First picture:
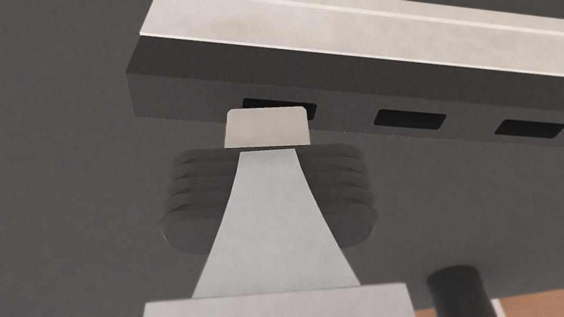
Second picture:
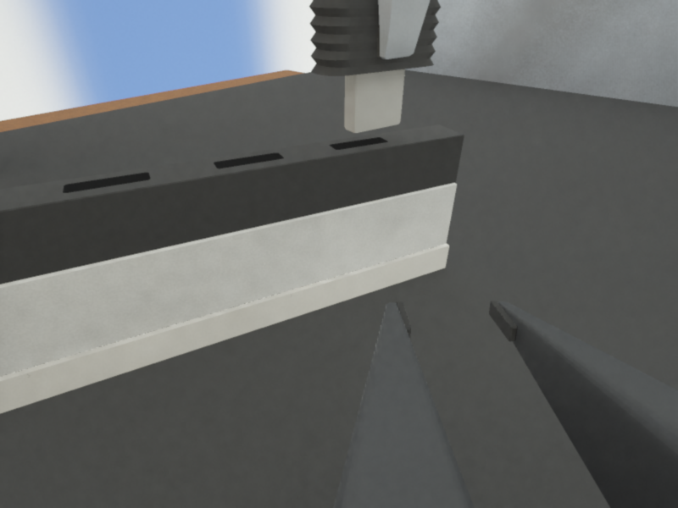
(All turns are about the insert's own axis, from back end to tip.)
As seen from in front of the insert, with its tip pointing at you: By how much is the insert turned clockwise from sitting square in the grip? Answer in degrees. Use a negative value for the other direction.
0
